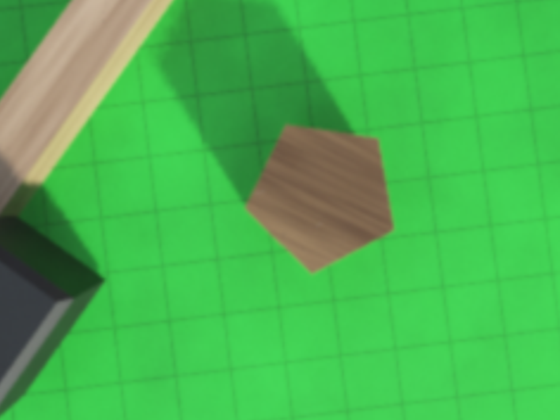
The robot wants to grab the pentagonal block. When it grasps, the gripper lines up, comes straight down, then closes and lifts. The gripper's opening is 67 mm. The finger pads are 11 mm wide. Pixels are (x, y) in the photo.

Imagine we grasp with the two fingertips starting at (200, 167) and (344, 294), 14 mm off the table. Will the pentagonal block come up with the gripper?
Yes.
